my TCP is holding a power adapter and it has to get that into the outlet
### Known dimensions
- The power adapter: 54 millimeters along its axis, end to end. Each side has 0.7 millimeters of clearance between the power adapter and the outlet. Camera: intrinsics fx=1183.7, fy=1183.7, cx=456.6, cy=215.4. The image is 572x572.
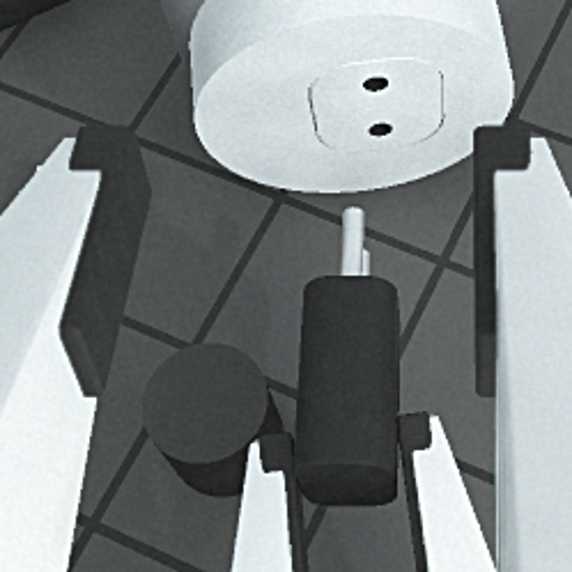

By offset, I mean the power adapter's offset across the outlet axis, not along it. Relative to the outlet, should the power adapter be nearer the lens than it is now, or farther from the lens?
Farther

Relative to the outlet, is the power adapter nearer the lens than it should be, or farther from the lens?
Nearer

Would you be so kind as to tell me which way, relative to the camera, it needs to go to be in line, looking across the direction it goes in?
Away from the camera

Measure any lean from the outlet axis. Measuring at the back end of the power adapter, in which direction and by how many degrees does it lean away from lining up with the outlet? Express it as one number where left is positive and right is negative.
+9°

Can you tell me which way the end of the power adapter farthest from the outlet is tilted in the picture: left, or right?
Left

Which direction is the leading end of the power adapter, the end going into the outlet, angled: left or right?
right

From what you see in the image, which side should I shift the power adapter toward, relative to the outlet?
The right

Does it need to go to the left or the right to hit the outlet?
right
